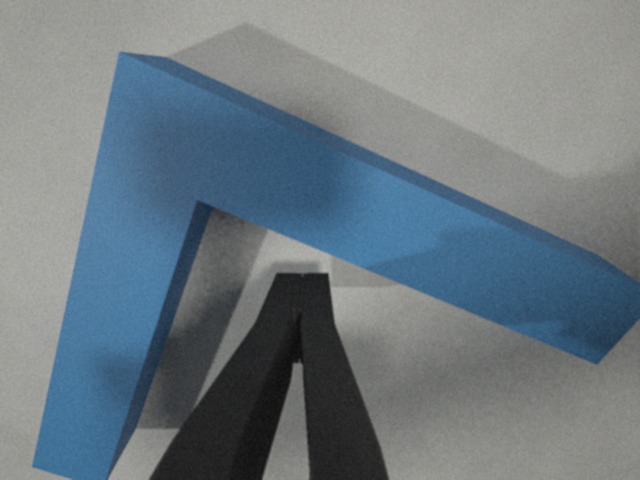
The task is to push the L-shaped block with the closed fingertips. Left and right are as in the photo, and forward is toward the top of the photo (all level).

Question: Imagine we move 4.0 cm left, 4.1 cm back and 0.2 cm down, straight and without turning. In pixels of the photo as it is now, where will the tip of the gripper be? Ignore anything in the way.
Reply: [204, 384]

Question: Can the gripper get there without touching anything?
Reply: Yes

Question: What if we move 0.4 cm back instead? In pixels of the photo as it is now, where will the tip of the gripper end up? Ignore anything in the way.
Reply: [303, 307]

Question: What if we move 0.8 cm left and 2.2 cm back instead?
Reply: [281, 348]
